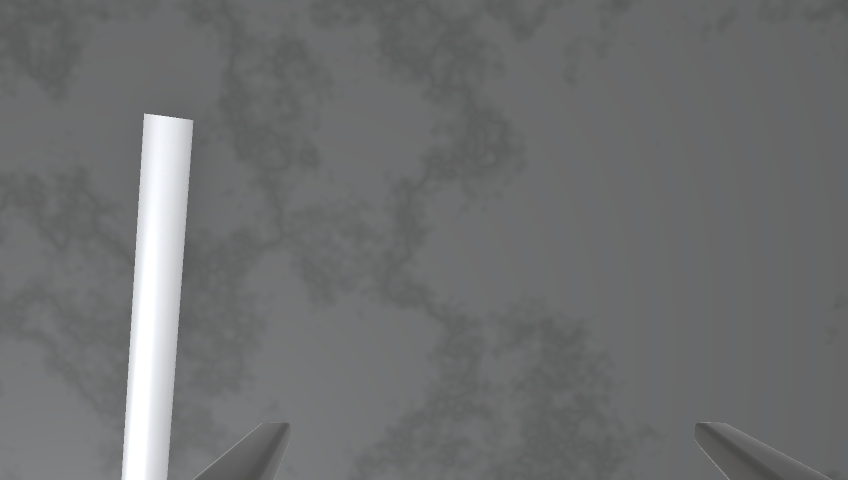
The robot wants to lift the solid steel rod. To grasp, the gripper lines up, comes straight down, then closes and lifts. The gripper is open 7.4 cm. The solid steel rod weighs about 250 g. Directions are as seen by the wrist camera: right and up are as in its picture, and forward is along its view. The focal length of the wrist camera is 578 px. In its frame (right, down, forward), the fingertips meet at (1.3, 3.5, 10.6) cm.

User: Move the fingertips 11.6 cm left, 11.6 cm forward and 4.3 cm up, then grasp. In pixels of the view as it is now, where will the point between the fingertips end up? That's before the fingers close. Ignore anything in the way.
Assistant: (154, 220)

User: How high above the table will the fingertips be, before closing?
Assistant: 0.7 cm

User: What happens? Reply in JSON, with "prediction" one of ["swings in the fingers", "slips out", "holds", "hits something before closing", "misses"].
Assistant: {"prediction": "holds"}
